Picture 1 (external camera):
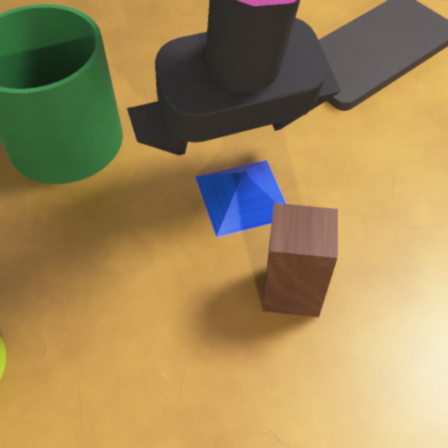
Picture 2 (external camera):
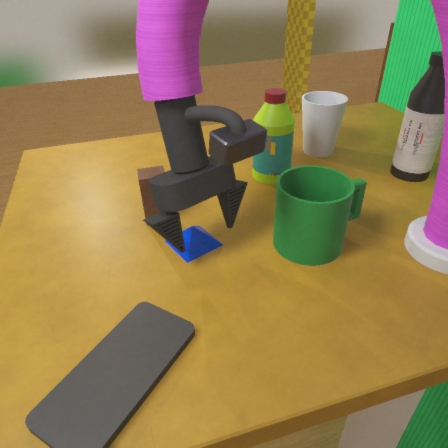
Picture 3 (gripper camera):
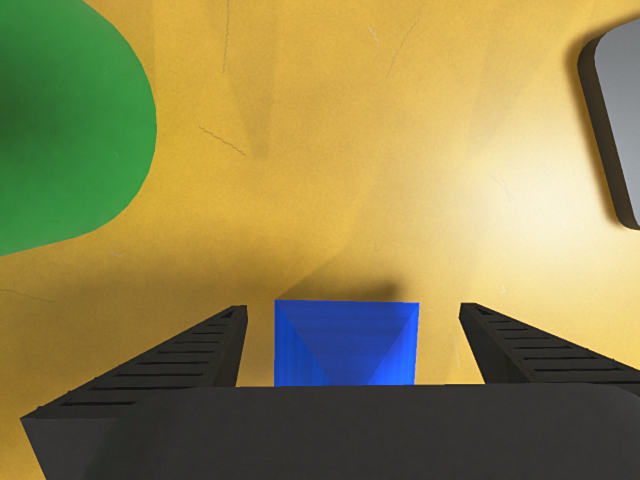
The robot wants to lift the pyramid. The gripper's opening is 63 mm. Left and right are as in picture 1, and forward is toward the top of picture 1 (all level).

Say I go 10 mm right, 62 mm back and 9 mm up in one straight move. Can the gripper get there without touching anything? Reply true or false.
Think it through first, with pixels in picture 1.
Path of the gripper's tip: [229, 138] to [246, 205]
Height above the table: 25 mm to 34 mm
Nothing is in the way.
Answer: true
